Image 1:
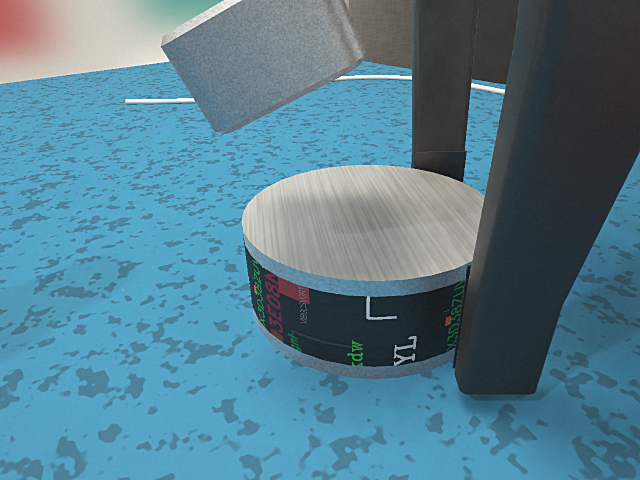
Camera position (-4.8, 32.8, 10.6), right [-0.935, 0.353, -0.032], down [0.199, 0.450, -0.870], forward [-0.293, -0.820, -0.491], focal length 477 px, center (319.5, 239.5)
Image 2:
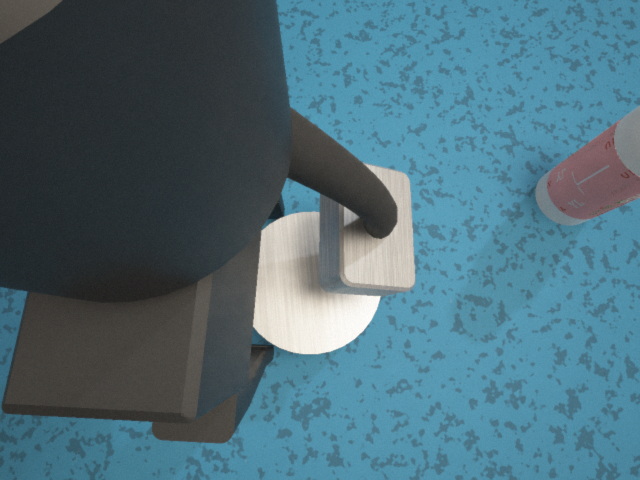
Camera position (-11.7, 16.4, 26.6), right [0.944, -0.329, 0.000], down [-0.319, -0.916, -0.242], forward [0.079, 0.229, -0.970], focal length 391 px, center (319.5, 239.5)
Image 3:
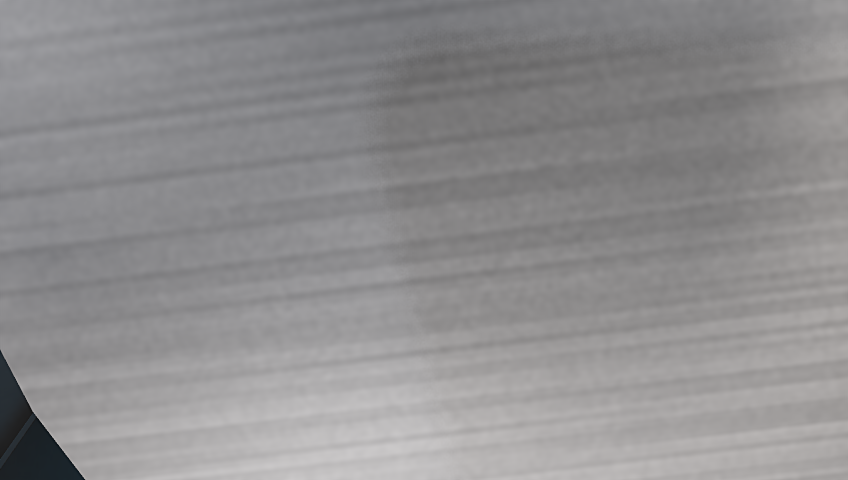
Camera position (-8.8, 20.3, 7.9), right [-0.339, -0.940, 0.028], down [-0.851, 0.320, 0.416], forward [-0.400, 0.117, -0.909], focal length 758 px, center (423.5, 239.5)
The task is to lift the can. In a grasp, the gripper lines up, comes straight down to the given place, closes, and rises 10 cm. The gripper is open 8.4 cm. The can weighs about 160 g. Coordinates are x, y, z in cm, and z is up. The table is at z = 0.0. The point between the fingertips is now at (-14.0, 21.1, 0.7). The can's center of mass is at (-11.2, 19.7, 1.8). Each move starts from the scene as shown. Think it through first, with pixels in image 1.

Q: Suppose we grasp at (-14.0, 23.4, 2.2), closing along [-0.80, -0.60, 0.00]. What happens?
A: Open fingertips: (460, 367) and (535, 225)
Their height above the table: 2.2 cm
Way in: clear.
The fingers overlap it by 1.3 cm from their tips.
They only catch its edge, so the first finger pushes it aside.
Answer: A finger catches its edge, and pushes it aside.

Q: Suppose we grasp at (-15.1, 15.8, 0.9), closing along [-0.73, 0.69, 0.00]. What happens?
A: Open fingertips: (323, 199) and (506, 226)
Their height above the table: 0.9 cm
Way in: clear.
Between the pads: nothing. They close 0.2 cm to the side of it.
Answer: The fingers miss it, and close on air.
